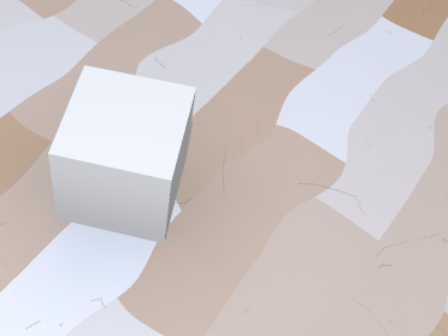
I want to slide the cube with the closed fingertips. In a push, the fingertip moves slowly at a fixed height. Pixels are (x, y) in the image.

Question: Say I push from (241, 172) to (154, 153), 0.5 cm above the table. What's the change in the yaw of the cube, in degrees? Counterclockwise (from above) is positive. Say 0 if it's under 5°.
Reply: 17
